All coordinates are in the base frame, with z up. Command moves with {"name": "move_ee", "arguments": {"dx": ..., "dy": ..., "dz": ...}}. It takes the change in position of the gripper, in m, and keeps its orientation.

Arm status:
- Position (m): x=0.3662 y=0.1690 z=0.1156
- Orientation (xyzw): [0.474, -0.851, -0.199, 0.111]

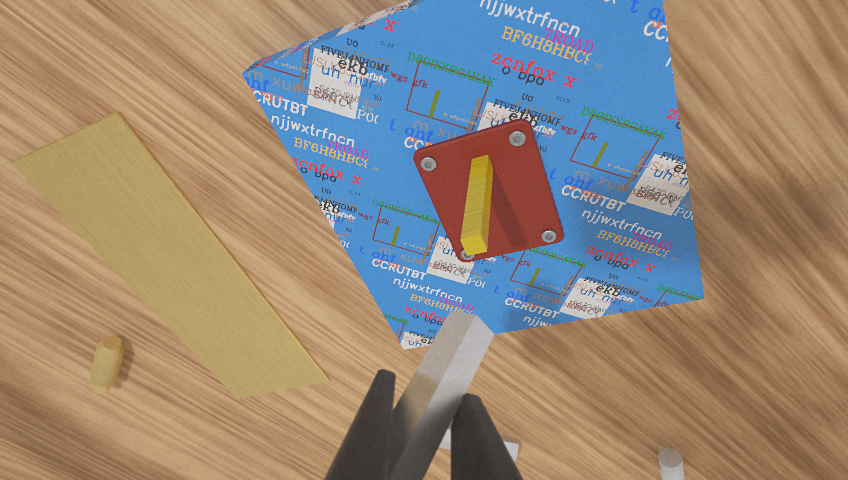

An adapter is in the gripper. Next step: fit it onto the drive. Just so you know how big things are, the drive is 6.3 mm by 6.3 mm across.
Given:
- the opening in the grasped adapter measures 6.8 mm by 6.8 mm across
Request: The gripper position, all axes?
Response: x=0.3662 y=0.1690 z=0.1156
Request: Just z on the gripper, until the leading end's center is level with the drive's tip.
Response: {"name": "move_ee", "arguments": {"dx": 0.0000, "dy": 0.0000, "dz": -0.0302}}
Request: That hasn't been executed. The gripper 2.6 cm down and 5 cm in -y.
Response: {"name": "move_ee", "arguments": {"dx": 0.0000, "dy": -0.0500, "dz": -0.0260}}
